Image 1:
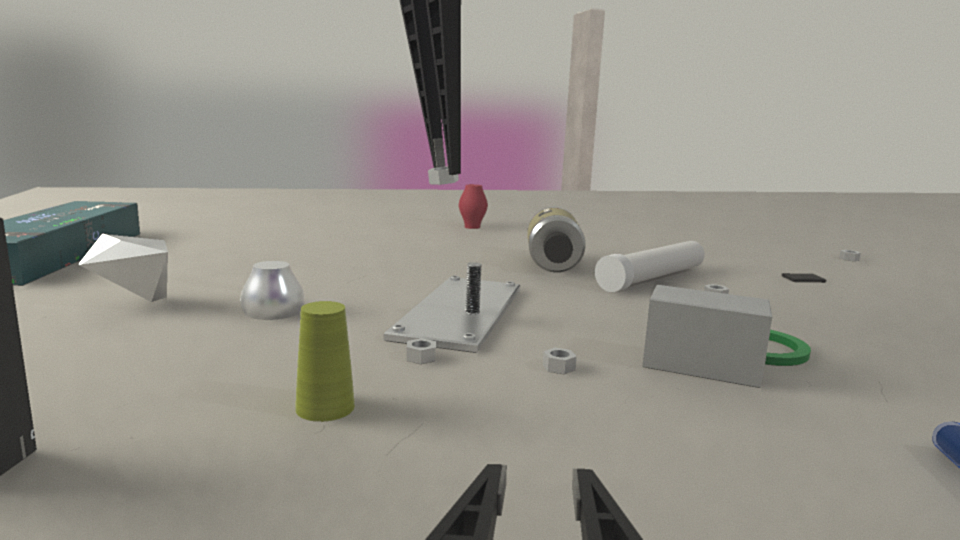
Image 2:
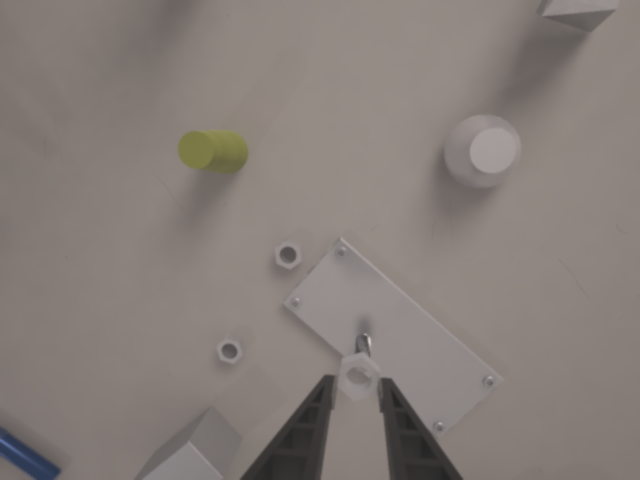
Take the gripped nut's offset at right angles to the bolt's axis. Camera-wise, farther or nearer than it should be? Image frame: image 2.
Nearer
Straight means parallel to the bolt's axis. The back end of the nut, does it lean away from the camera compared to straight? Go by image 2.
No
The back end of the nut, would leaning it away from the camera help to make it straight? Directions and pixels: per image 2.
Yes
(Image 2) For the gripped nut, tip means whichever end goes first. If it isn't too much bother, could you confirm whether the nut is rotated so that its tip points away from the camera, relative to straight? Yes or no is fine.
Yes
